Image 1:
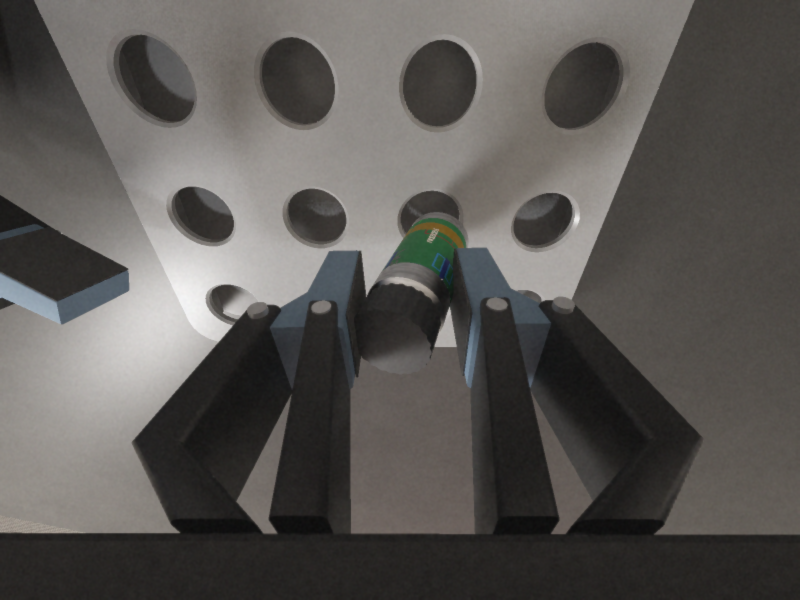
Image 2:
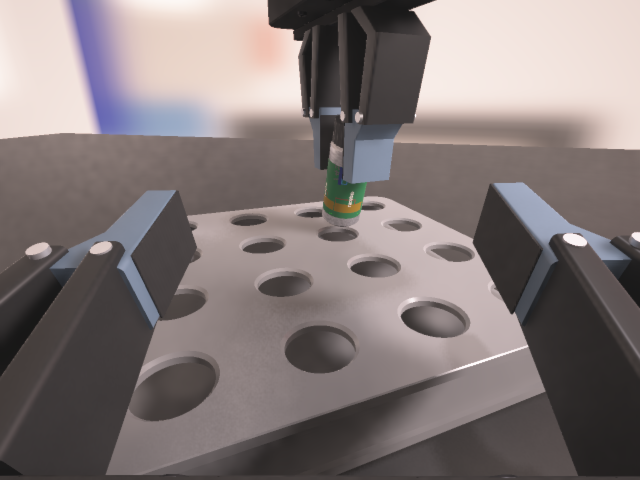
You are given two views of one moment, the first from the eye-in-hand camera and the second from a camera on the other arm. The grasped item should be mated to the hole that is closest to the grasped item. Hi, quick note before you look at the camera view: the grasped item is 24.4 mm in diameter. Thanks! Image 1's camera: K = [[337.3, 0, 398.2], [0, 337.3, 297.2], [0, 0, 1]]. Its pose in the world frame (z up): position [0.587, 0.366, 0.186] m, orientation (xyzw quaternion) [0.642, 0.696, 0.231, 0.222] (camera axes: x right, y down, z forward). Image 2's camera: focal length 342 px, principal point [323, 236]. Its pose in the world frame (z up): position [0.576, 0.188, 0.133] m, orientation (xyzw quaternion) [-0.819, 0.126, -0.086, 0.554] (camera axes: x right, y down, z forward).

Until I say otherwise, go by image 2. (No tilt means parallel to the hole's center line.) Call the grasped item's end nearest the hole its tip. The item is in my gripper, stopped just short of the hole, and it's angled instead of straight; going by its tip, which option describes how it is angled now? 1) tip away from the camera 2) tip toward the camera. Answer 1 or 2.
1
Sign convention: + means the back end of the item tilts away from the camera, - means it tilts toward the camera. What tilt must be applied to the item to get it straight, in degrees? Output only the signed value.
+16
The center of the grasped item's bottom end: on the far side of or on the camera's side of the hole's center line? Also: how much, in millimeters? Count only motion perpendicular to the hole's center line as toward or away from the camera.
4.3 mm to the far side
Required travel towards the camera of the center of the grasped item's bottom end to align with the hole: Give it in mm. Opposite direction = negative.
4.3
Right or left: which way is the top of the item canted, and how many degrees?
Right, 7 degrees
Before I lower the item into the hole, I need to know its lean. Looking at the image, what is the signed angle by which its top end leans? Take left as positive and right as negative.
-7°
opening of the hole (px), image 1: [430, 221]
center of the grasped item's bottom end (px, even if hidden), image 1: [439, 238]
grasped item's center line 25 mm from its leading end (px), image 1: [424, 270]
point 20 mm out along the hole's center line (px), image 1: [433, 243]
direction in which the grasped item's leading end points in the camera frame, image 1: [0.30, -0.58, 0.76]
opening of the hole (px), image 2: [337, 233]
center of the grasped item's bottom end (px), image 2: [340, 217]
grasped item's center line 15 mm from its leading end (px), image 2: [343, 197]
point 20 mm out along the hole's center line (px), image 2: [337, 203]
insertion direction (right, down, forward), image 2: [0.00, 0.93, 0.37]
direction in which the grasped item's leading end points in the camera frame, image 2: [-0.11, 0.79, 0.61]
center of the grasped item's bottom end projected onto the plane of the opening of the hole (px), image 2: [339, 230]
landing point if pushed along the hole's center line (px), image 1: [437, 228]
